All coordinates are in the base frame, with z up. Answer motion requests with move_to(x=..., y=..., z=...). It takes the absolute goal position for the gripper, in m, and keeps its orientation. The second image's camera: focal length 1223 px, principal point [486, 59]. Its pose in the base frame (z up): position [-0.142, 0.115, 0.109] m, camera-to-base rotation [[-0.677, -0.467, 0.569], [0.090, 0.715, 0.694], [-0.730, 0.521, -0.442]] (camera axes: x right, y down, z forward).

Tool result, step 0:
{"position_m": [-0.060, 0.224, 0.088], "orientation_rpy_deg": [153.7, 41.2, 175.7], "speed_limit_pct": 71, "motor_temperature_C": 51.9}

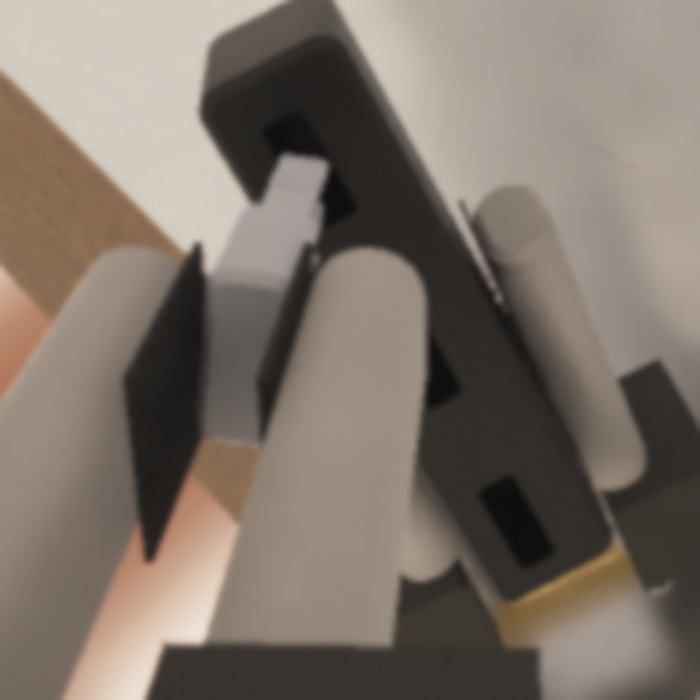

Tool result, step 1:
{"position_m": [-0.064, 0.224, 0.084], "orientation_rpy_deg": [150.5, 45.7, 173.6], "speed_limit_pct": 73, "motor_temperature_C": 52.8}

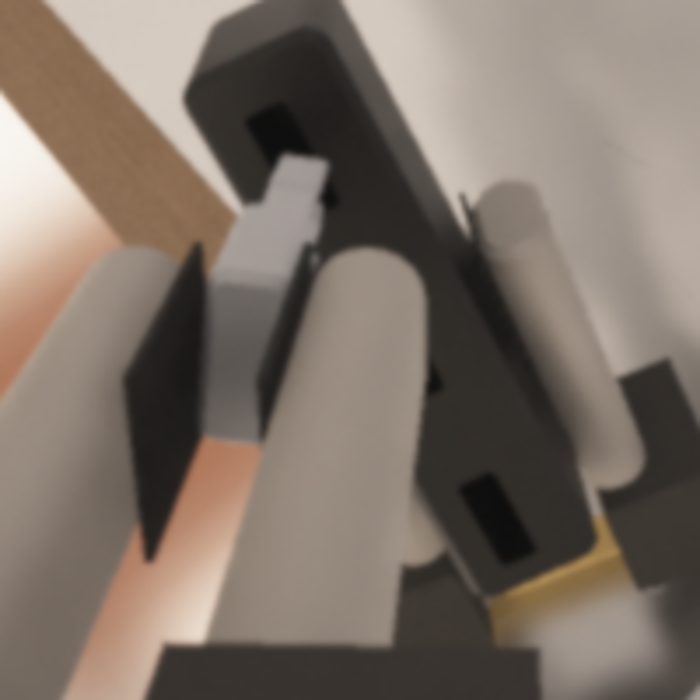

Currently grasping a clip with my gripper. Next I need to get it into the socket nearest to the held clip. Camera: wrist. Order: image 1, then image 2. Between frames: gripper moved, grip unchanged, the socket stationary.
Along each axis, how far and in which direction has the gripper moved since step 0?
[-0.004, 0.000, -0.004]
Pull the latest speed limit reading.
73%
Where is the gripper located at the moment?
[-0.064, 0.224, 0.084]
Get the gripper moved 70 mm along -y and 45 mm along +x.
move_to(x=-0.019, y=0.154, z=0.084)
